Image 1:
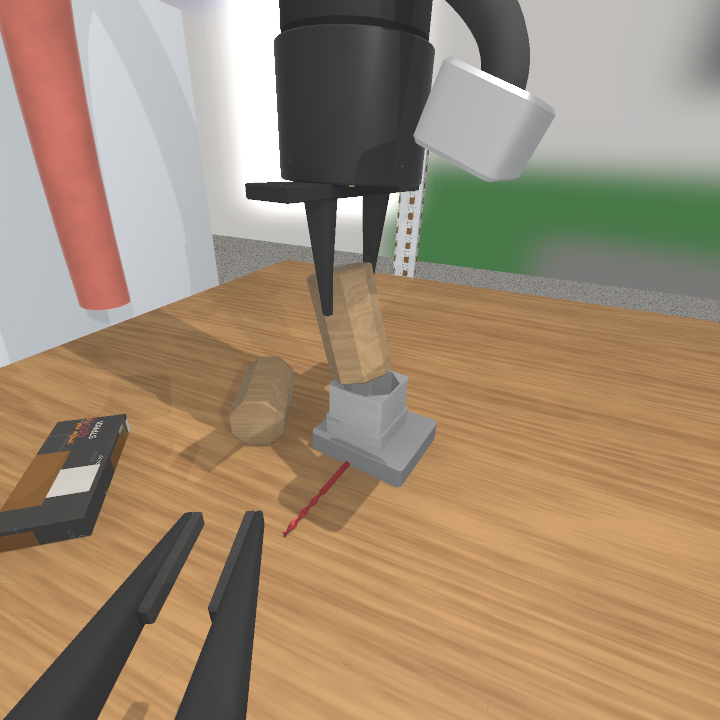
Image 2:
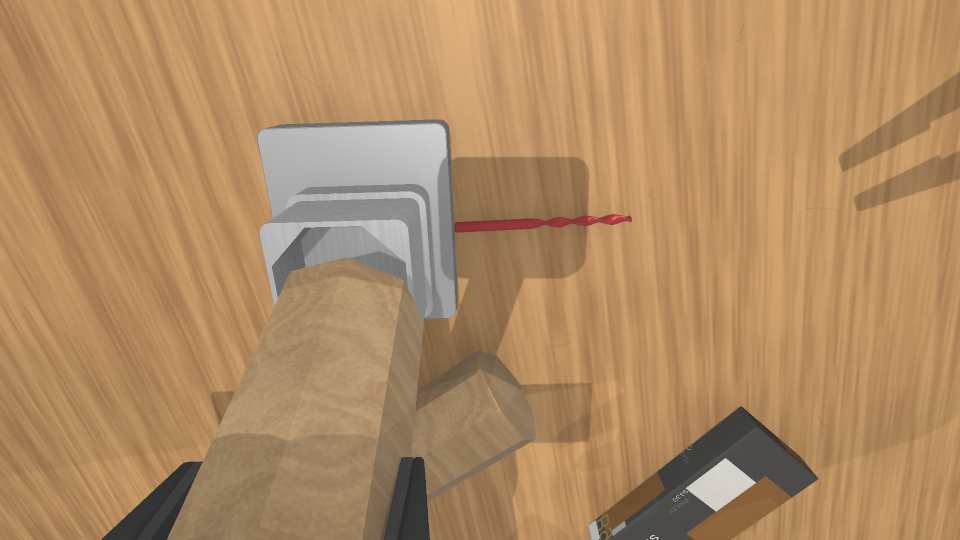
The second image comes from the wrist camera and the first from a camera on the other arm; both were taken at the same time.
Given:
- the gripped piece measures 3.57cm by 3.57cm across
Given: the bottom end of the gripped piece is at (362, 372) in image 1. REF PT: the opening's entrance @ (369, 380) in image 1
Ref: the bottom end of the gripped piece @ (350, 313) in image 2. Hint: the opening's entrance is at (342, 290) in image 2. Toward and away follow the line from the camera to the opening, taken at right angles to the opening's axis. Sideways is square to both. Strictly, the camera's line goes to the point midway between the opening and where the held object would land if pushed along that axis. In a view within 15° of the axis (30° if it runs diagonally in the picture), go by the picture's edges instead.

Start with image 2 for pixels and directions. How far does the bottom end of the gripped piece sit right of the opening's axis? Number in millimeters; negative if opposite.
5.1
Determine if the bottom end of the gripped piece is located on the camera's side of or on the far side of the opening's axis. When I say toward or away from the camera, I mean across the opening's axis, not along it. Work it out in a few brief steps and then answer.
Image 2: leading end at (350, 313), opening at (342, 290)
Image 1: leading end at (362, 372), opening at (369, 380)
Let g be the gap along the axis, d the offset away from image 2's camera, and s the offset to the right in image 2
s ≈ 5.1 mm
In image 2 it looks 4.0 mm out along the axis: 0.48 g + 0.88 d - 0.03 s = 4.0
In image 1 it looks 4.7 mm out along the axis: 0.86 g + 0.45 d - 0.23 s = 4.7
Solving: g = 6.1 mm, d = 1.4 mm
Answer: far side
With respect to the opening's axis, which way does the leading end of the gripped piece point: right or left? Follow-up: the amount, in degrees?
left, 10 degrees
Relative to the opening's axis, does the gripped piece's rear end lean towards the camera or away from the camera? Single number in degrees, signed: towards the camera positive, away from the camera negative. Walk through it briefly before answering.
Leading end at (350, 313)
50 mm back along its center line: (300, 498)
If it were straight, that would be at (277, 445)
The difference has a component of 47.6 px away from the camera
At about 4.41 px/mm, that's 47.6 / 4.41 = 10.8 mm
Its rear end leans asin(10.8 / 50) = 12° that way, so its leading end points towards the camera
Answer: -12
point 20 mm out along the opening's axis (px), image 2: (319, 324)
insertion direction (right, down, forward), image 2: [0.01, -0.37, 0.93]
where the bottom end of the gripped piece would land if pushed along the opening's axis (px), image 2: (356, 303)
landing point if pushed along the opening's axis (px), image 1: (361, 380)
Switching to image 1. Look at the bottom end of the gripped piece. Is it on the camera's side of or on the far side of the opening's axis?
camera's side
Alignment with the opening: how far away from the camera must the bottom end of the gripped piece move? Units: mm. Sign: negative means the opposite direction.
0.9
